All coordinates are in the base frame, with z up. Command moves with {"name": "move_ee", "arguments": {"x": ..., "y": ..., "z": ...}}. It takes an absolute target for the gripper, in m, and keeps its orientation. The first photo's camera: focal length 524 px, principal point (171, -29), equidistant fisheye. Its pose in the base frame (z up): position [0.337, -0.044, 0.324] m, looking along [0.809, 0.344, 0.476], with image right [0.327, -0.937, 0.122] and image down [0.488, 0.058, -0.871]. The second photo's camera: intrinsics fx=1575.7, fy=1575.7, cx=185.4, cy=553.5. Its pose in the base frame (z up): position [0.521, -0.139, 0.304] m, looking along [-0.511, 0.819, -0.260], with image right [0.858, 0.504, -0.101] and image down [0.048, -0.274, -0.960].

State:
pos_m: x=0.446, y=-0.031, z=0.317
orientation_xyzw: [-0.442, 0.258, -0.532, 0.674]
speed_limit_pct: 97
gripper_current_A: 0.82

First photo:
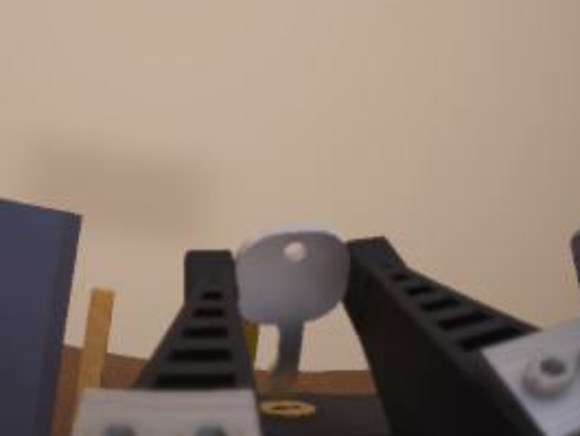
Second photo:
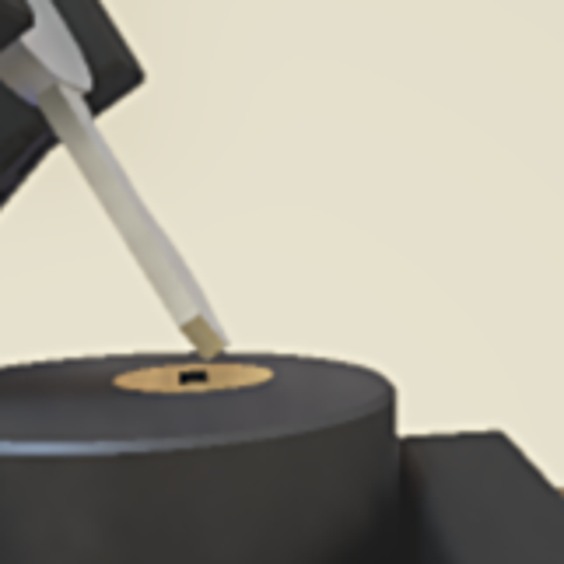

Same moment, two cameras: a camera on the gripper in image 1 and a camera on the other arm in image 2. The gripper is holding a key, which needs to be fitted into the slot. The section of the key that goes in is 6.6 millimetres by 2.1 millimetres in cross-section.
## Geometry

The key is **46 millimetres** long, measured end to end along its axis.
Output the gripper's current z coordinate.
0.317
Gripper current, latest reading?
0.82 A
